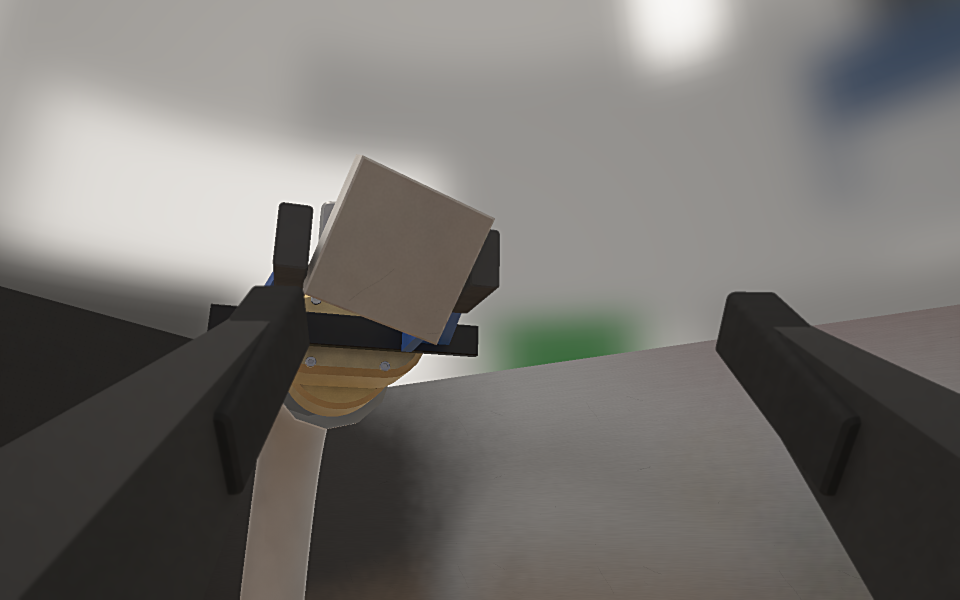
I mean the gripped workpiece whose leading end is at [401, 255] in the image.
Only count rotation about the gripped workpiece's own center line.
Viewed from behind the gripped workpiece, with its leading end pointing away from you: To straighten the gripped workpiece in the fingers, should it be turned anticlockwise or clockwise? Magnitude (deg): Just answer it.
17 deg clockwise
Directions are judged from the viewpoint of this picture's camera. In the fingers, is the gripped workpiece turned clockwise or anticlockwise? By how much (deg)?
17 deg clockwise
